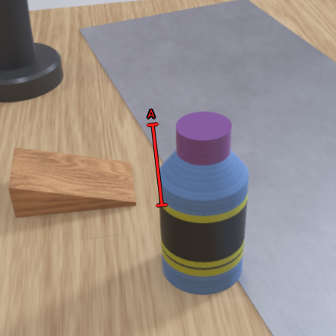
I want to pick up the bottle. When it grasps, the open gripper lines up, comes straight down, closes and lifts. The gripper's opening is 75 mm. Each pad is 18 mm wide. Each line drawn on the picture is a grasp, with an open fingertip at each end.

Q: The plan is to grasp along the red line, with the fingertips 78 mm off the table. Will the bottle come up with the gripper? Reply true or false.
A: false
